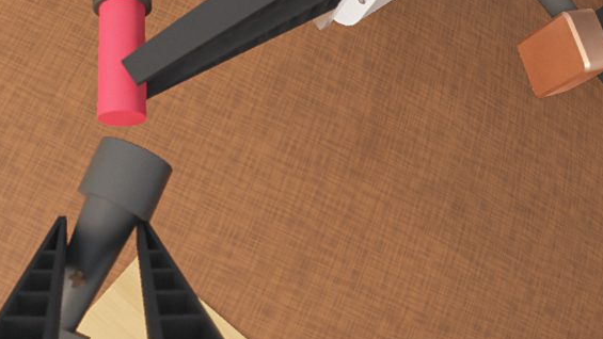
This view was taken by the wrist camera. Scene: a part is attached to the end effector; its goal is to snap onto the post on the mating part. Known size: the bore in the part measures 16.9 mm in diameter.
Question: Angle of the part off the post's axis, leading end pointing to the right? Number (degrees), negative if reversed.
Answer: 24.1

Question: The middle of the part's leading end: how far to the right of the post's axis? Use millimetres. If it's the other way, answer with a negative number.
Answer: 4.8

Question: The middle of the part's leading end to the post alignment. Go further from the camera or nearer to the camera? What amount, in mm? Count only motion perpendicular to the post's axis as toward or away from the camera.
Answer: Further, 0.7 mm

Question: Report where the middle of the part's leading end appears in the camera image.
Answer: (137, 154)

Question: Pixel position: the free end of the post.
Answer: (122, 118)

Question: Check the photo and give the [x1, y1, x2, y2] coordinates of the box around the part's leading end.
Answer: [101, 136, 173, 171]

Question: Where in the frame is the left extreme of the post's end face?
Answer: (97, 118)

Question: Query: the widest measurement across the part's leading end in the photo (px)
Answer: 78 px

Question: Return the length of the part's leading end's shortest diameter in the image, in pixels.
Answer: 17 px

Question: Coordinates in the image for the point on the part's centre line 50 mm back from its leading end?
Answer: (70, 298)

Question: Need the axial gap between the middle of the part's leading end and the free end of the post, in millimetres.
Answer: 12.2 mm

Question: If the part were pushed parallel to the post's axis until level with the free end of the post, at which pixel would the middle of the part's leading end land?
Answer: (136, 118)

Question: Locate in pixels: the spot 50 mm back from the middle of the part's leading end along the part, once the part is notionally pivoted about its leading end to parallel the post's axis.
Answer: (137, 313)

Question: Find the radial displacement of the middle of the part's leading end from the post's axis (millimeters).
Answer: 4.9 mm
